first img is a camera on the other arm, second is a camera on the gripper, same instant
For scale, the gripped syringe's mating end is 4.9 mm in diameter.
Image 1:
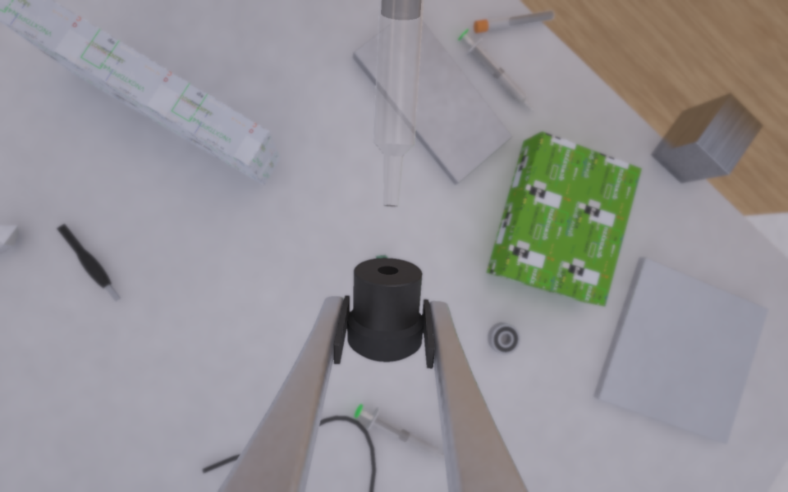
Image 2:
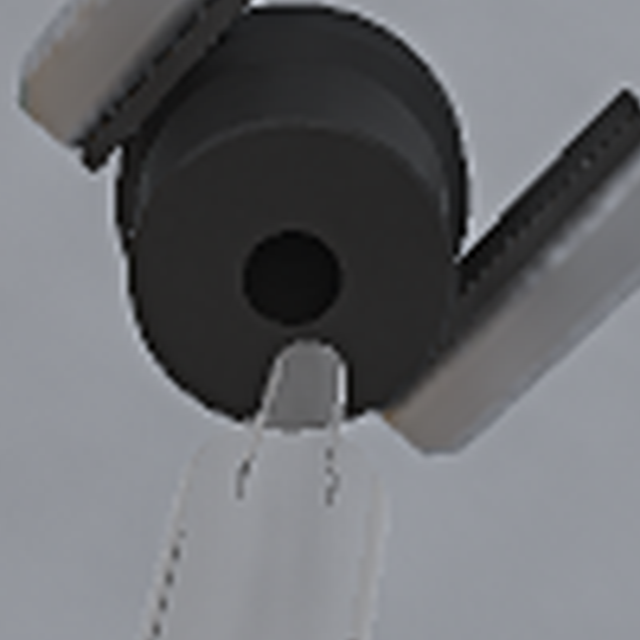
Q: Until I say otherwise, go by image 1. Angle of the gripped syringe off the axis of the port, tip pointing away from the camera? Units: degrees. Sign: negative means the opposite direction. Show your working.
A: If it were straight, the gripped syringe would be seen about 74° from end-on
It's seen about 82° from end-on
Its rear end leans 82 - 74 = 8° away from the camera, so its tip points toward the camera
=> -8
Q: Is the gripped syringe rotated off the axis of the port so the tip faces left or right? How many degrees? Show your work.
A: Tip at (390, 205)
30 mm back along its center line: (397, 85)
If it were straight, that would be at (396, 84)
The difference has a component of 0.4 px right
At about 4.1 px/mm, that's 0.4 / 4.1 = 0.1 mm
Its rear end leans asin(0.1 / 30) = 0° that way
=> 0 degrees
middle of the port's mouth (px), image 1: (388, 270)
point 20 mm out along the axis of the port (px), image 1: (391, 201)
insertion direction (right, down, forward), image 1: [-0.05, 0.93, 0.35]
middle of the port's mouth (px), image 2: (292, 278)
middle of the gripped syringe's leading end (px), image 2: (310, 374)
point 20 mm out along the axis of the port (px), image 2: (292, 394)
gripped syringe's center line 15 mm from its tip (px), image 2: (283, 501)
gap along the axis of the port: 19.2 mm
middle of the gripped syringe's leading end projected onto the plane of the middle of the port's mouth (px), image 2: (308, 265)
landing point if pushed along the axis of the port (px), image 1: (387, 272)
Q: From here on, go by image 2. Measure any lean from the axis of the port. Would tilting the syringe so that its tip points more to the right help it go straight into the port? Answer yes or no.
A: no
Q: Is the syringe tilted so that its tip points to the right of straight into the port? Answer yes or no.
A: yes
